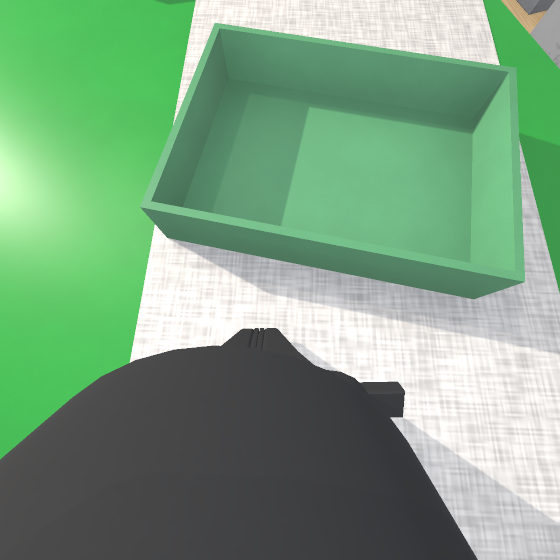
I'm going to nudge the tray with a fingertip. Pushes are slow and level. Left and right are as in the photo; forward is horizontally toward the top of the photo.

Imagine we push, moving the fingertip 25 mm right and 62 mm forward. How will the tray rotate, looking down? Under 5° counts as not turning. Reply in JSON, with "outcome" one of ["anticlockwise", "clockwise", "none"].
{"outcome": "none"}
